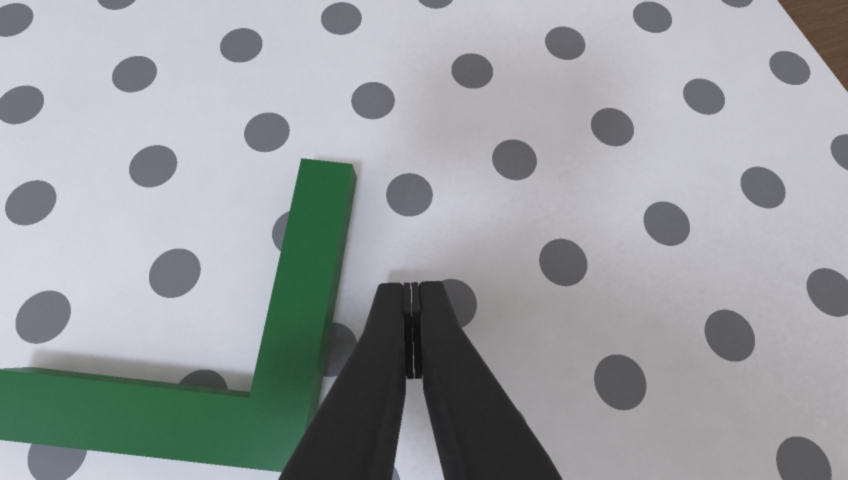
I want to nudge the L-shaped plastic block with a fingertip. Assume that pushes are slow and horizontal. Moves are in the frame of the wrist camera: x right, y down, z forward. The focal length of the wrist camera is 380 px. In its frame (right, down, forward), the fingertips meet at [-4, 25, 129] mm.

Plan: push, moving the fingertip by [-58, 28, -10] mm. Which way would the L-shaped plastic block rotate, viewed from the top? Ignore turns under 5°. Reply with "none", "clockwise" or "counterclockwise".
clockwise

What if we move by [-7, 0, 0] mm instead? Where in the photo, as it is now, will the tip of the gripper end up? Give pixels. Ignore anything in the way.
[391, 312]
